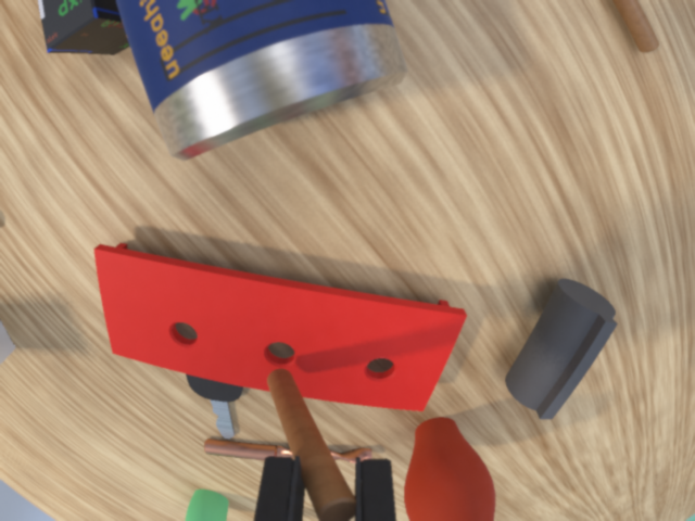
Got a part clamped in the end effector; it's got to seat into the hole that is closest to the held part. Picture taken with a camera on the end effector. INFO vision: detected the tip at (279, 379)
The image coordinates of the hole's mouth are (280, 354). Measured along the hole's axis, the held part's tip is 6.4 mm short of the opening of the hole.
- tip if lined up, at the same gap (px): (277, 368)
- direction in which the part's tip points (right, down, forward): [-0.35, -0.17, 0.92]
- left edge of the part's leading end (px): (268, 378)
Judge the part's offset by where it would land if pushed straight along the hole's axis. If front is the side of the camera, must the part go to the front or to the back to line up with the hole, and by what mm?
To the front, 4.4 mm.
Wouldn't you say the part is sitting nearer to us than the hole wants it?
No
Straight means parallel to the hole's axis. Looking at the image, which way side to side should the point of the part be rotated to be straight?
Right
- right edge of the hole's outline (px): (294, 358)
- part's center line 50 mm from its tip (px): (328, 491)
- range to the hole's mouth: 11.8 cm
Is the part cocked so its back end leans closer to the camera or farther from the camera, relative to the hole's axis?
closer
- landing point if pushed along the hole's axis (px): (282, 365)
